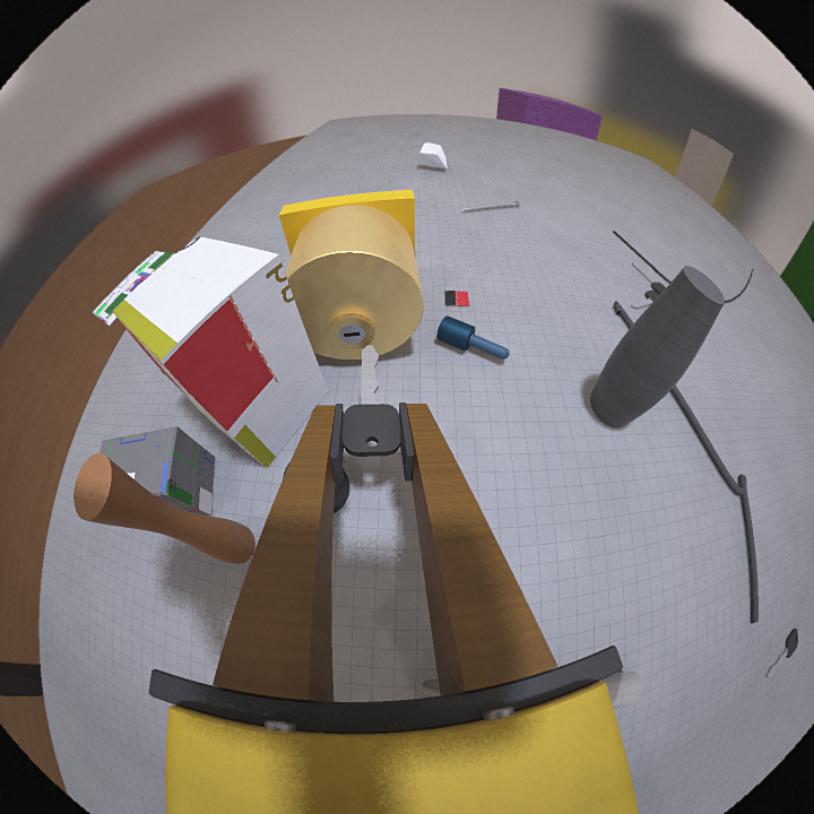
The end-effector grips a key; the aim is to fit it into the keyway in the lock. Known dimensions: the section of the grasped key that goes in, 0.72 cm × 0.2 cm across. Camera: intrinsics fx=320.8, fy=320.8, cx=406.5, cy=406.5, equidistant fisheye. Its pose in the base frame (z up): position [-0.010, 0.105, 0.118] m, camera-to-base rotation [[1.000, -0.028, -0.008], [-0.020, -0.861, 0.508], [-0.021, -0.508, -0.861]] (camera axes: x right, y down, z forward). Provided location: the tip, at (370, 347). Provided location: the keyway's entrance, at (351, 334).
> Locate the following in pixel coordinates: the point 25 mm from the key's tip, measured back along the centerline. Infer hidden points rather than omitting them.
(370, 391)
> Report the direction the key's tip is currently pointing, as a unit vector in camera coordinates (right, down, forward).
[-0.08, -0.79, 0.60]
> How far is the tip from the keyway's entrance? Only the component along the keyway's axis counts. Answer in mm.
18.9 mm
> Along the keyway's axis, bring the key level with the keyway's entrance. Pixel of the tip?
(369, 316)
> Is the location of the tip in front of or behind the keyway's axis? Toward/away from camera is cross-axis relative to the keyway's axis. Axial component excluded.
In front
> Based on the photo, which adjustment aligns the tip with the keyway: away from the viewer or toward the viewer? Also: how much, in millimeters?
Away, 12.0 mm
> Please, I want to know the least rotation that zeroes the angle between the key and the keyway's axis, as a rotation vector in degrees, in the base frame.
[7, 0, 0]
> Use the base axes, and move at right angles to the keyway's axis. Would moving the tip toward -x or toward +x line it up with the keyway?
-x
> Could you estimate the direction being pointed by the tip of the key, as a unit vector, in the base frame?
[-0.07, 0.99, -0.11]
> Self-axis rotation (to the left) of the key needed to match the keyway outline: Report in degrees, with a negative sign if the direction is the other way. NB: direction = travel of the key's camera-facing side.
6
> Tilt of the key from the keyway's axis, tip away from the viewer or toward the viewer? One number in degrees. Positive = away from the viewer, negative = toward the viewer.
7
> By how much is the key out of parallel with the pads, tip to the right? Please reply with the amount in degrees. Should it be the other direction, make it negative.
0
